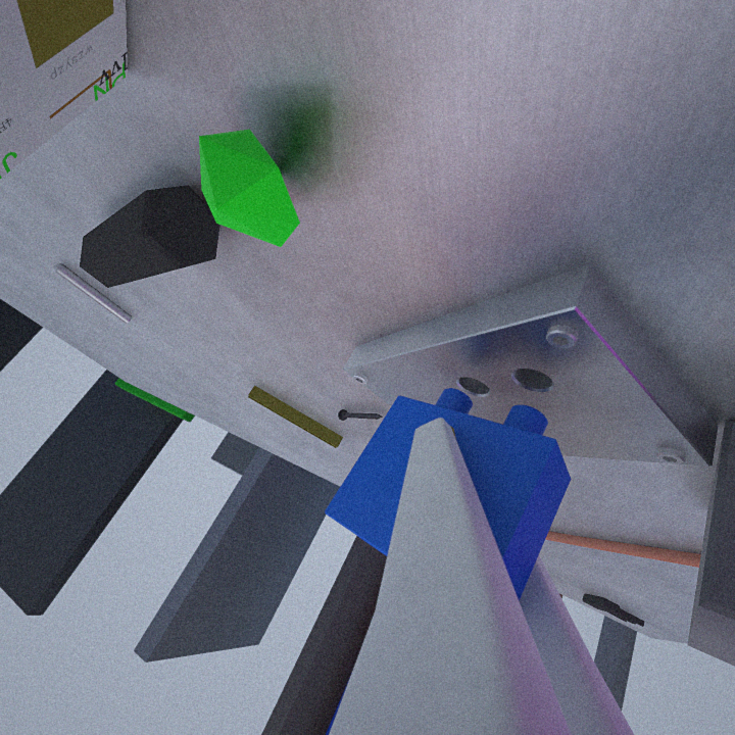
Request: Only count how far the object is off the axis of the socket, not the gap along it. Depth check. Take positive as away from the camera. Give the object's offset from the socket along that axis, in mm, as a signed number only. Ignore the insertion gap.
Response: -2.6
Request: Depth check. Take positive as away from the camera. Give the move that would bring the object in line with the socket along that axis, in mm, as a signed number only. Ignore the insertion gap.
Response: +2.6
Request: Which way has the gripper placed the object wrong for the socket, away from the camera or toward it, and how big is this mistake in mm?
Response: Toward the camera, 2.6 mm.
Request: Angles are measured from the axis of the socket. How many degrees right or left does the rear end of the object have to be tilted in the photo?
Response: 6° right.
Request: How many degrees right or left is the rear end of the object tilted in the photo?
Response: 6° left.
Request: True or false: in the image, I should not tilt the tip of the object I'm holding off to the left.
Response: False
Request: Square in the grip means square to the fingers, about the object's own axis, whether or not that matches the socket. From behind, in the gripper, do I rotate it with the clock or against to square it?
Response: against
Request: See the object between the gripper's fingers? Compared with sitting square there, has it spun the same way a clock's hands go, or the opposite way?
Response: It has spun the same way as a clock's hands, by 9°.
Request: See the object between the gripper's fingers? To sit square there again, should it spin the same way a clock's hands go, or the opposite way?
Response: It should spin the opposite way to a clock's hands, by 9°.
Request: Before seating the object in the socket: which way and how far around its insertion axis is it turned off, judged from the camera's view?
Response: clockwise 21°
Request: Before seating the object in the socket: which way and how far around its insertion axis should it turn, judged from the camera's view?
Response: counterclockwise 21°
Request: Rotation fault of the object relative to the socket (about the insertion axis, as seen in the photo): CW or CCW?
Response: CW
